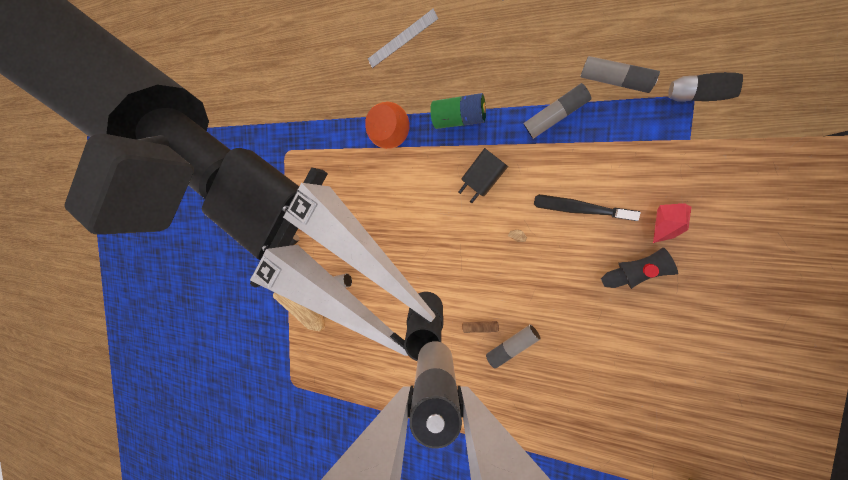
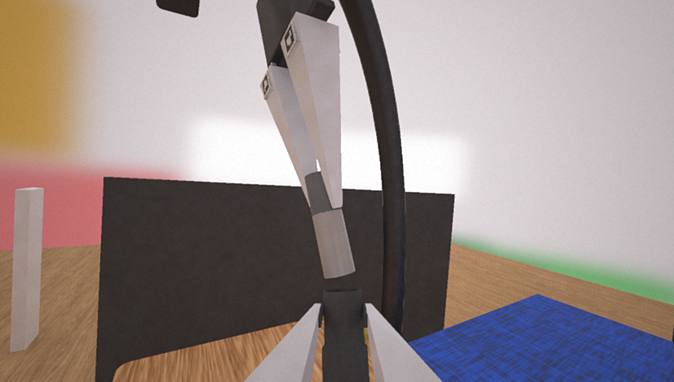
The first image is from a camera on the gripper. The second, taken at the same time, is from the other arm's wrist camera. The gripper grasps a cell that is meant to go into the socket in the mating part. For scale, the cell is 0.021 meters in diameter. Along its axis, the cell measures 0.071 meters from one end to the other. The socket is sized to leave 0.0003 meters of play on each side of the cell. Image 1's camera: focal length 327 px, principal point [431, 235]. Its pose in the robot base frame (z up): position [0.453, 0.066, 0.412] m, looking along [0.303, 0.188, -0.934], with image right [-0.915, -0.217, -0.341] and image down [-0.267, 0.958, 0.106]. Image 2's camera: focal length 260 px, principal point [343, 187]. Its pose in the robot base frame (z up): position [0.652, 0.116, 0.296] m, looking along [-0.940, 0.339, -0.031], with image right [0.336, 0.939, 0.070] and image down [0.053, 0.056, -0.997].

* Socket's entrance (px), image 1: [422, 345]
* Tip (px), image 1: [435, 358]
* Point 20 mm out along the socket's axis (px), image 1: [421, 363]
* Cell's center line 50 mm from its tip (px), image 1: [435, 398]
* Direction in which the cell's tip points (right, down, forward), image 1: [0.01, 0.01, 1.00]
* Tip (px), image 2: [340, 274]
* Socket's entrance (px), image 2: [342, 290]
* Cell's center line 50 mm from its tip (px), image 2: [324, 201]
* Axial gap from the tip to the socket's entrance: 8.9 mm
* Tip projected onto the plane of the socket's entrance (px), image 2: [340, 288]
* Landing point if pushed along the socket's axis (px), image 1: [435, 350]
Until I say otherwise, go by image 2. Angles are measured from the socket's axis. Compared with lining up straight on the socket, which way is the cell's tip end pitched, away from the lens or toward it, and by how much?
Away from the lens, 6°
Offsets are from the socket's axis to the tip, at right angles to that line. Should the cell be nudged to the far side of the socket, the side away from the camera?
No
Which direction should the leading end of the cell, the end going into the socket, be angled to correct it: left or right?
left
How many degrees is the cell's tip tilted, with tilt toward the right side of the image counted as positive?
10°
